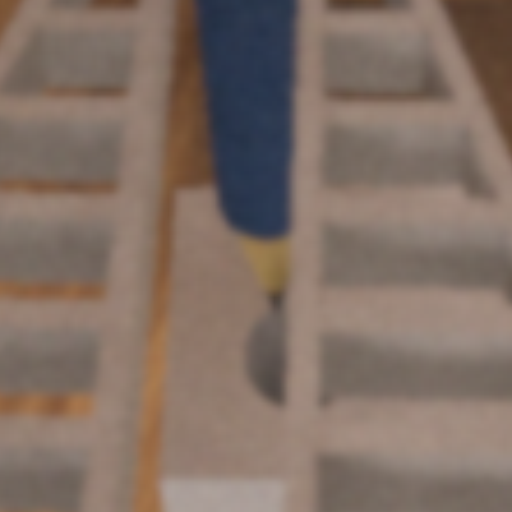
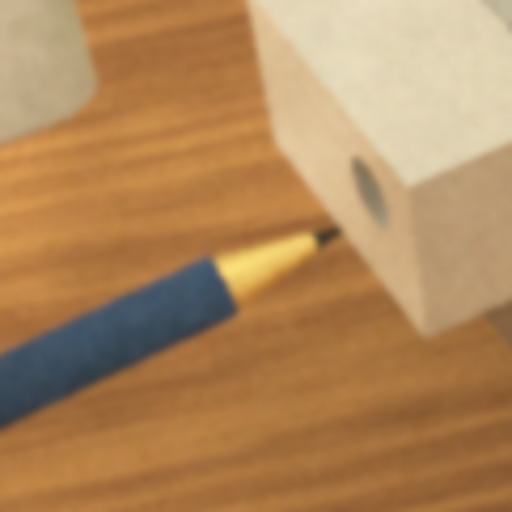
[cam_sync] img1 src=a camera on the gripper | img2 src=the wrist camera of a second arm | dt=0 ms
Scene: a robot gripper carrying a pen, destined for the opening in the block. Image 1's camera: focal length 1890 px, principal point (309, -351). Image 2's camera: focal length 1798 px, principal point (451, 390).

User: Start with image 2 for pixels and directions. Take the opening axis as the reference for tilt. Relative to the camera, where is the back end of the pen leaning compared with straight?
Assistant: Away from the camera
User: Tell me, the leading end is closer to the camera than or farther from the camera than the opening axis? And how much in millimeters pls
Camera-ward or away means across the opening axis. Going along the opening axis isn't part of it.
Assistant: closer, 0.1 mm
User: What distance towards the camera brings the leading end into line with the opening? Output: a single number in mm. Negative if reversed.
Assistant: -0.1
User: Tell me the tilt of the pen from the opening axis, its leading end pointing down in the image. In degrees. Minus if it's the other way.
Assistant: -1.4
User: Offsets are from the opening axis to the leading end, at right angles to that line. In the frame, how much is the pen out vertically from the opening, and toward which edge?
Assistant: 2.9 mm, toward the bottom edge
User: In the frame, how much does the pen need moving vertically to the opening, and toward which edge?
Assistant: 2.9 mm, toward the top edge
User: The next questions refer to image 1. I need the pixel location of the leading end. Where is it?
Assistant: (276, 306)
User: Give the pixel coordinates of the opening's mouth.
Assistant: (301, 354)
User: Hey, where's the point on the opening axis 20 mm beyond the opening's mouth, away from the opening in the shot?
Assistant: (293, 243)
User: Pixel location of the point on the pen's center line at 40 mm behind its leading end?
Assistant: (255, 37)
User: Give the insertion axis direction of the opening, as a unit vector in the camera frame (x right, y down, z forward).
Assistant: [0.03, 0.73, 0.68]
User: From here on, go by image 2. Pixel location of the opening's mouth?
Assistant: (370, 193)
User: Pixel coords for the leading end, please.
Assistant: (342, 228)
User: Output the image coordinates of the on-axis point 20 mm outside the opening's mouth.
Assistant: (237, 251)
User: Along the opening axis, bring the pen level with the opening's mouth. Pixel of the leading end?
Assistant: (378, 212)
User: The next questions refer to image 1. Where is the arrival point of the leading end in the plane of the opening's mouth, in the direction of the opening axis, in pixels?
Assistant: (279, 335)
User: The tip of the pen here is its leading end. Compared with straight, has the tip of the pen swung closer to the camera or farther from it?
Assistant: closer
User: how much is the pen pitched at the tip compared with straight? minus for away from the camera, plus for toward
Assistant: +2.1°
